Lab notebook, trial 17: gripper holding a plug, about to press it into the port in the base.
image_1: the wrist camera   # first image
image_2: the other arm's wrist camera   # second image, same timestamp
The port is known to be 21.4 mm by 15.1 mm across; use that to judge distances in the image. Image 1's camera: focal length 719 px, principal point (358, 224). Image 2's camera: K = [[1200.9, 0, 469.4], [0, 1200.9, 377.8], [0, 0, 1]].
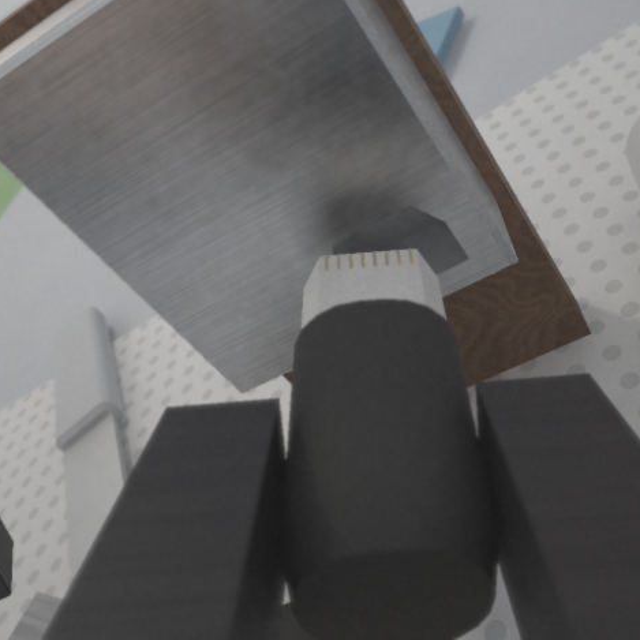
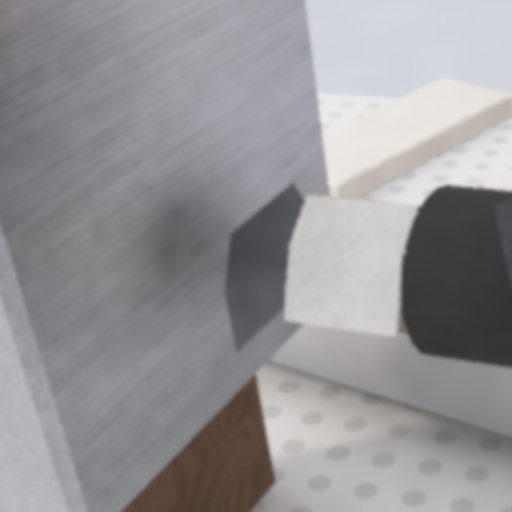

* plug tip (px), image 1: (371, 289)
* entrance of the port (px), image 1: (393, 256)
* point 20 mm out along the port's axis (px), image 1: (404, 339)
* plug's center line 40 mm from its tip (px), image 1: (387, 514)
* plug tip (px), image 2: (331, 256)
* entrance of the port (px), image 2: (272, 260)
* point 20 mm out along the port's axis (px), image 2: (413, 284)
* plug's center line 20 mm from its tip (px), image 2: (484, 275)
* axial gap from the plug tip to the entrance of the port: 10.6 mm
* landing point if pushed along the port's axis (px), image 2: (256, 244)
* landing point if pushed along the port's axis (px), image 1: (367, 249)

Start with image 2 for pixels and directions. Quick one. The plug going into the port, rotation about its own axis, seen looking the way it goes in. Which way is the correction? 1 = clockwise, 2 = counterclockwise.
2

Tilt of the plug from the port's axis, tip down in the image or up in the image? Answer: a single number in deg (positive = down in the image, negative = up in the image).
2.2

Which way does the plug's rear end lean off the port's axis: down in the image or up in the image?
up

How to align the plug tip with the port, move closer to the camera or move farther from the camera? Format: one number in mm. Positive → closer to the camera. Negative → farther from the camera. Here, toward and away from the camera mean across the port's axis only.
-4.4

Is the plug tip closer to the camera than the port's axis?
yes
